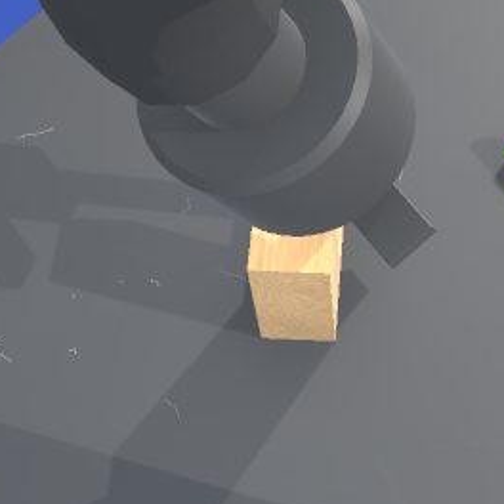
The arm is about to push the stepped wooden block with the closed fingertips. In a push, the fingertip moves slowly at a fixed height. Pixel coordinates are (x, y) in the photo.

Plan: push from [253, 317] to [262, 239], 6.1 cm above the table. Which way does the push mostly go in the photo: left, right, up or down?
up

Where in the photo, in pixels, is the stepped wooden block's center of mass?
[299, 262]

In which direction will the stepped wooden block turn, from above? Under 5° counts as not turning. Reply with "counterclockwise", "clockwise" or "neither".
clockwise
